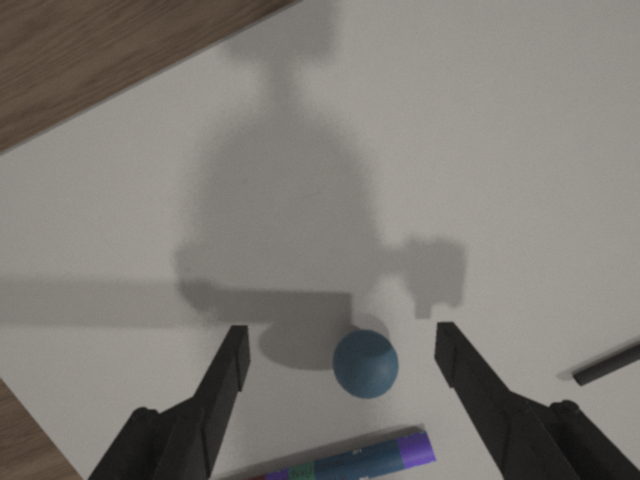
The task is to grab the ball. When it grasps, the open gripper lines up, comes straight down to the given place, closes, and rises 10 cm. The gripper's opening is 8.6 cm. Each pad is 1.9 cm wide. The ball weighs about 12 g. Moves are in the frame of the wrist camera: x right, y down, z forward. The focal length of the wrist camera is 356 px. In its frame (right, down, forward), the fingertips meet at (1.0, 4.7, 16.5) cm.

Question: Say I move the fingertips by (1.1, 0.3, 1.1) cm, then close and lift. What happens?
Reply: It's held firmly, and lifts cleanly.
